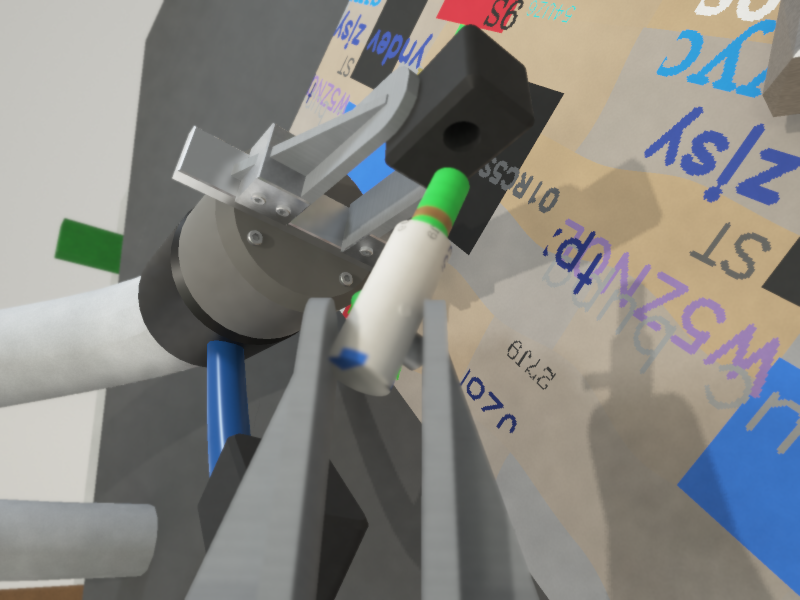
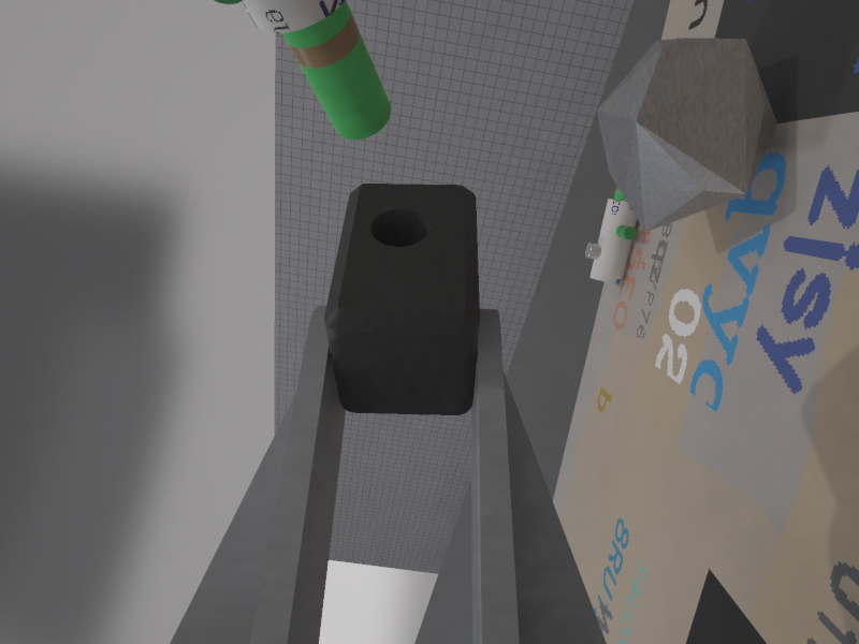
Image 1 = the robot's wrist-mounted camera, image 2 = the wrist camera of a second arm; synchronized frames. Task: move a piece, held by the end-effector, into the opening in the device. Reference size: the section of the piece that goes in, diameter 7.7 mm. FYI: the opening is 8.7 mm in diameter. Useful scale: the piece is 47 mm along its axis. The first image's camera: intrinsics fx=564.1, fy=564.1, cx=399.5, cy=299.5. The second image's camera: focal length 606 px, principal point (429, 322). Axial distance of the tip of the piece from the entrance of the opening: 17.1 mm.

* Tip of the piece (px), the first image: (452, 181)
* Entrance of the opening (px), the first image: (462, 137)
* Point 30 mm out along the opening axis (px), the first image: (467, 239)
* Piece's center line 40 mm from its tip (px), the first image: (374, 341)
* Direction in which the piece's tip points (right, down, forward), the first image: [0.37, -0.78, 0.50]
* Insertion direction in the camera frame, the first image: [0.03, -0.83, 0.56]
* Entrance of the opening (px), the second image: (400, 227)
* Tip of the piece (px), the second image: (363, 118)
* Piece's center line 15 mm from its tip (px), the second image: (311, 12)
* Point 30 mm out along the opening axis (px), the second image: (389, 12)
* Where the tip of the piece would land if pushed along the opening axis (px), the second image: (373, 225)
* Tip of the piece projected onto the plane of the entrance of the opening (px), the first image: (450, 126)

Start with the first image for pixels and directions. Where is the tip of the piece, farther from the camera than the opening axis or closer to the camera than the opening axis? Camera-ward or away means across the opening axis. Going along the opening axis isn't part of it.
Closer

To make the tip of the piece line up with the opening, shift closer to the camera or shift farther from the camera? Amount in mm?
Farther, 3 mm

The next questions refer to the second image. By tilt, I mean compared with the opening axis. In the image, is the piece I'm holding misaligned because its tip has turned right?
Yes

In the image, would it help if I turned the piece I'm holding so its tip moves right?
No
